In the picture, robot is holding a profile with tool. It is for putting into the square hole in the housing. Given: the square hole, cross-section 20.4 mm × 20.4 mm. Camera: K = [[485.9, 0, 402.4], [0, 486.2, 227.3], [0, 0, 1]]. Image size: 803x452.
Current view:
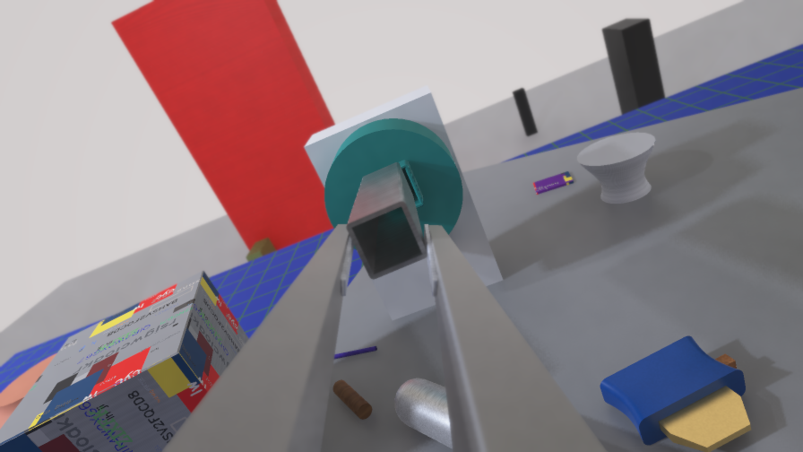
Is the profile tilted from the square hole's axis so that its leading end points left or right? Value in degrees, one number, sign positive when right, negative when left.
0
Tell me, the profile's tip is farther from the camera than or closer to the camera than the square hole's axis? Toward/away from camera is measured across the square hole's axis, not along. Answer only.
Closer
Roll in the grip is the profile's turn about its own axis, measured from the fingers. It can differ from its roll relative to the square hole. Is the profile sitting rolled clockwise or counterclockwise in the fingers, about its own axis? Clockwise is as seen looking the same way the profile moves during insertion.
Counterclockwise
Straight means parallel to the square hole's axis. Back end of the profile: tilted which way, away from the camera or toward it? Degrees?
Toward the camera, 8°
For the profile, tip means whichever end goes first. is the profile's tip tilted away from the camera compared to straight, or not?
yes
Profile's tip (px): x=387, y=187
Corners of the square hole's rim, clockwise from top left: x=369, y=183, x=404, y=169, x=419, y=203, x=384, y=217
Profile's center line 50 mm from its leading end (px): x=387, y=210
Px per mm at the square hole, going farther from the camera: 1.8
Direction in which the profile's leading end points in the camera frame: [-0.03, -0.26, 0.97]
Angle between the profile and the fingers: 8°
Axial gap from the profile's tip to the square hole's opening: 13.8 mm
